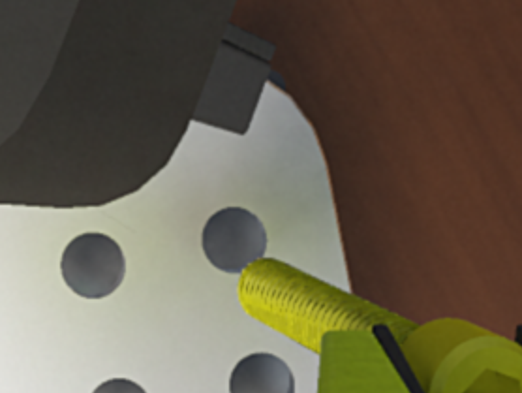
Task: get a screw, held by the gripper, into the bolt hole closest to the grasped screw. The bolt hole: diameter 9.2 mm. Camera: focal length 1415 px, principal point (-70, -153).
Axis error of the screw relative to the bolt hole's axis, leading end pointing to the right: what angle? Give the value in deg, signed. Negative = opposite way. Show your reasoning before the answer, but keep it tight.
Leading end at (265, 288)
30 mm back along its center line: (390, 353)
If it were straight, that would be at (332, 350)
The difference has a component of 59.5 px to the right
At about 9.56 px/mm, that's 59.5 / 9.56 = 6.2 mm
Its tail end leans asin(6.2 / 30) = 12° that way, so its leading end points to the left
Answer: -12
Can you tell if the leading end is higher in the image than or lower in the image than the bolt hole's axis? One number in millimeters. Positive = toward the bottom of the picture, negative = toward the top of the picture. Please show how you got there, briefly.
Leading end at (265, 288), bolt hole at (234, 240)
Gap along the axis ≈ 19.9 mm
Pushed straight in, it lands at (231, 256)
Its miss has a component of 16.7 px toward the bottom of the picture
Scale that way ≈ 7.33 px/mm
Offset = 16.7 / 7.33 = 2.3 mm
Answer: 2.3
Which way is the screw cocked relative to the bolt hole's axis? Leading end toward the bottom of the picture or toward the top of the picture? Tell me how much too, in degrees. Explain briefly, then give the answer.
Leading end at (265, 288)
30 mm back along its center line: (390, 353)
If it were straight, that would be at (332, 350)
The difference has a component of 4.3 px toward the bottom of the picture
At about 9.85 px/mm, that's 4.3 / 9.85 = 0.4 mm
Its tail end leans asin(0.4 / 30) = 1° that way, so its leading end points toward the top of the picture
Answer: Up, 1 deg
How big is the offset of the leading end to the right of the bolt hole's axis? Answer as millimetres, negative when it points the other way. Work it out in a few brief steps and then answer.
Leading end at (265, 288), bolt hole at (234, 240)
Gap along the axis ≈ 19.9 mm
Pushed straight in, it lands at (231, 256)
Its miss has a component of 3.2 px to the left
Scale that way ≈ 7.16 px/mm
Offset = 3.2 / 7.16 = 0.4 mm
Answer: -0.4
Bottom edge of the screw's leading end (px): (265, 319)
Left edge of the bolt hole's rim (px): (201, 240)
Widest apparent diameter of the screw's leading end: 63 px
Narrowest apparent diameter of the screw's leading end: 56 px
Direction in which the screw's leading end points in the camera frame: [-0.21, 0.07, 0.98]
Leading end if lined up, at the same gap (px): (268, 269)
